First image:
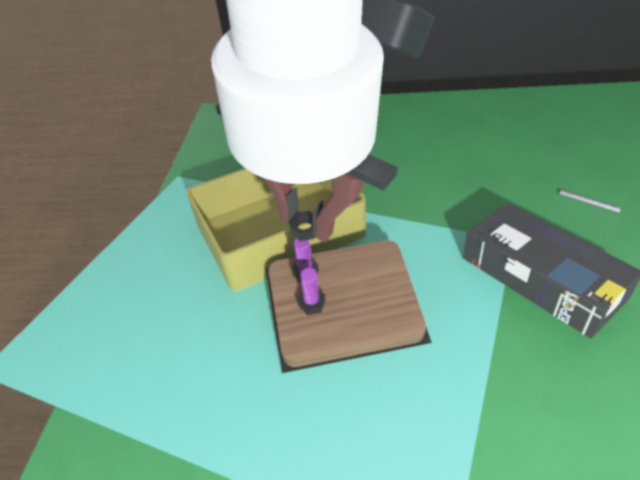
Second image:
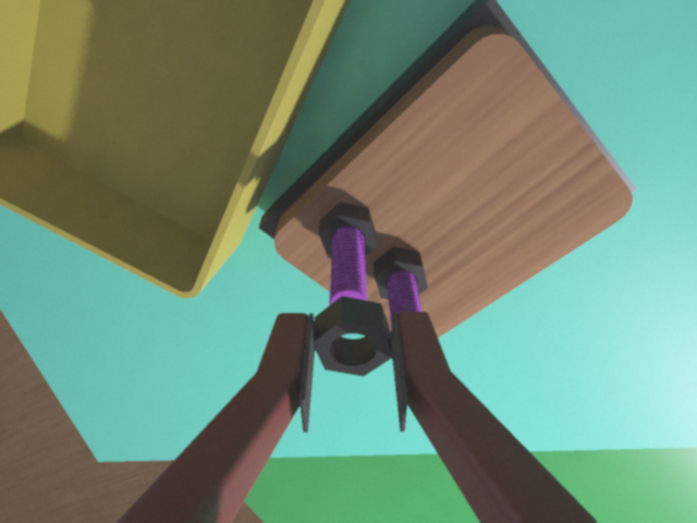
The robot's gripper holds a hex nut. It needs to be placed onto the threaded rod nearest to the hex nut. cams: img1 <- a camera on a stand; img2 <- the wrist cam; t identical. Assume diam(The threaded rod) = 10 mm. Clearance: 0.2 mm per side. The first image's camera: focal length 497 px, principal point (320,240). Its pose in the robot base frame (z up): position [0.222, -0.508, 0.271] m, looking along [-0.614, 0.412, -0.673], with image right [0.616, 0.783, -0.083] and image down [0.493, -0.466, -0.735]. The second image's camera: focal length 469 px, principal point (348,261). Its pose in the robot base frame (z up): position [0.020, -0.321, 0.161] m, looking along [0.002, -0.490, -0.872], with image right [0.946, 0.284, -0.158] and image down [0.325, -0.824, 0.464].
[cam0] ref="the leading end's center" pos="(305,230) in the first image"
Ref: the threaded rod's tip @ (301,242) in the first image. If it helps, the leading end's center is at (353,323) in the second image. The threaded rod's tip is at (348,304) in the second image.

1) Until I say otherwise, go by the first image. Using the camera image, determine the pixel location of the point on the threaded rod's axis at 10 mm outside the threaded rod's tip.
(300,232)
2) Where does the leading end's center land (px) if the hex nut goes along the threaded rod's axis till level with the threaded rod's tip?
(306,239)
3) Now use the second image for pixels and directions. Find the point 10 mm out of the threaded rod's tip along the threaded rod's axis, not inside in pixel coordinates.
(348,332)
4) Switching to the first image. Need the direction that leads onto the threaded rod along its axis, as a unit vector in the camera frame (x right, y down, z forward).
[0.04, 0.57, 0.82]
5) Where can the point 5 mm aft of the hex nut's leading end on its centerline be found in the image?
(304,225)
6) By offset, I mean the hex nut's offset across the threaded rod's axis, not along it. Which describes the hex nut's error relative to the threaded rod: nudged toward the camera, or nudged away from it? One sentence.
It's nudged away from the camera.
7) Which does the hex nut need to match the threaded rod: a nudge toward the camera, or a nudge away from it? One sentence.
It needs a nudge toward the camera.
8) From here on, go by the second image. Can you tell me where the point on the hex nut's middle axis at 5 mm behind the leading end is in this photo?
(353,338)
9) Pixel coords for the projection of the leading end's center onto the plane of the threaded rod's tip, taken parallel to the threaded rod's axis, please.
(352,295)
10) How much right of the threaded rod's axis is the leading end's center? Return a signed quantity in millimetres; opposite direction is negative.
1
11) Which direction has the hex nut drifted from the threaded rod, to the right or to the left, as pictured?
It has drifted to the right.
